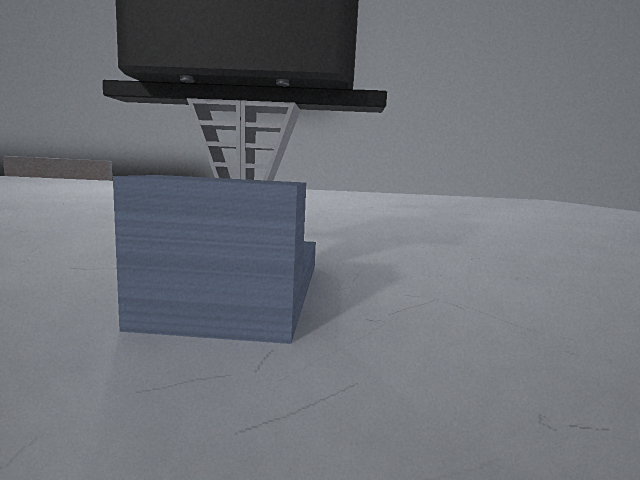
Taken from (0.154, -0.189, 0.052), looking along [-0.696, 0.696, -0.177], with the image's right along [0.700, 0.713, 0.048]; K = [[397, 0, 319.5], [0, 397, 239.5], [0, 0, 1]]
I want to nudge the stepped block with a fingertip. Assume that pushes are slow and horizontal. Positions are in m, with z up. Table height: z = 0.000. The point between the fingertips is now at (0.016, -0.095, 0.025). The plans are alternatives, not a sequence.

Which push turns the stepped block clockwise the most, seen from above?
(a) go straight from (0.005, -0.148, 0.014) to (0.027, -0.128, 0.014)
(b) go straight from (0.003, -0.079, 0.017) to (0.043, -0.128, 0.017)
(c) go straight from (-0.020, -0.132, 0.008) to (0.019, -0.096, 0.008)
(c)

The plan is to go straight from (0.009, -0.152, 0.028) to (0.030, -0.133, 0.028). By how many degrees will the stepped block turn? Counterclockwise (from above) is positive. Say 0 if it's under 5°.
14

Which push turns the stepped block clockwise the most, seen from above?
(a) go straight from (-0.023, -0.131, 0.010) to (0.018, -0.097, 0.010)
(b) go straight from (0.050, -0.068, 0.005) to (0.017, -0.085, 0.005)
(a)

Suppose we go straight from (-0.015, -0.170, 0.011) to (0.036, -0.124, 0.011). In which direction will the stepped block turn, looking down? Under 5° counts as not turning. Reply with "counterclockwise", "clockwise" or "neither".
counterclockwise

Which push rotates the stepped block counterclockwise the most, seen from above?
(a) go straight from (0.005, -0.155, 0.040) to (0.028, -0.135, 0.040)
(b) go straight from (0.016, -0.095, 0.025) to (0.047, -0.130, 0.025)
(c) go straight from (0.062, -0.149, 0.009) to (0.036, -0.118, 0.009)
(a)
